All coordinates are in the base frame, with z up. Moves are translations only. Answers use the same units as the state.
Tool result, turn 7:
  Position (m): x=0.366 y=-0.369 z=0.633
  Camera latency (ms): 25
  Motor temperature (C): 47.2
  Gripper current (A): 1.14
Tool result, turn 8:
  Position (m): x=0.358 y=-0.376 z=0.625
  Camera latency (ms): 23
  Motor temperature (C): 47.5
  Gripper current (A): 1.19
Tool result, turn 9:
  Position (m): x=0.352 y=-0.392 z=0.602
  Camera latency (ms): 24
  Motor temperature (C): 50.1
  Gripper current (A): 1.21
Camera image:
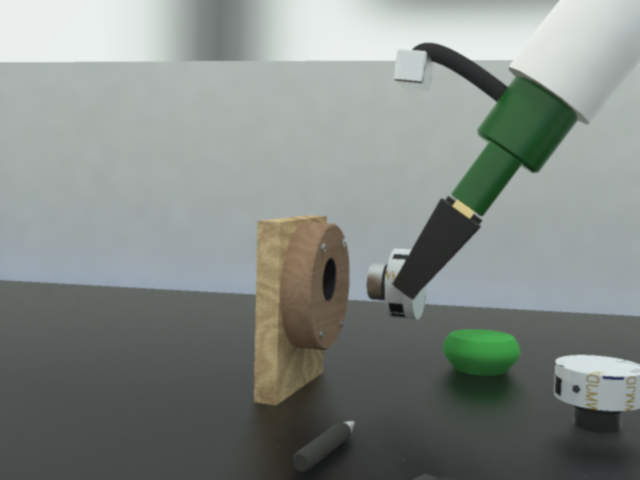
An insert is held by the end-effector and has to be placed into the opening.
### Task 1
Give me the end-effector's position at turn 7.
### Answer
x=0.366 y=-0.369 z=0.633
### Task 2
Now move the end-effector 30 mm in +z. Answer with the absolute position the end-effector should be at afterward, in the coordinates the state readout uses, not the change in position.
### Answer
x=0.352 y=-0.392 z=0.632
